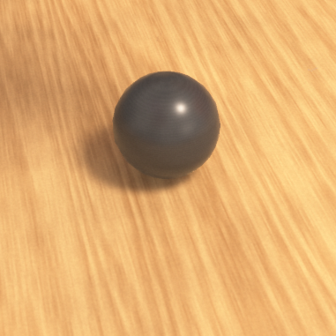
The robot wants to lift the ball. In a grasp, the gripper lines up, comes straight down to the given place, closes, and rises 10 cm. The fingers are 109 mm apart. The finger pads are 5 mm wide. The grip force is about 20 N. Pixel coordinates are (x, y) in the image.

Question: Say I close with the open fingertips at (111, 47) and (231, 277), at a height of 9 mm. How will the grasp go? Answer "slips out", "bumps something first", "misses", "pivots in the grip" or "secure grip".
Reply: secure grip
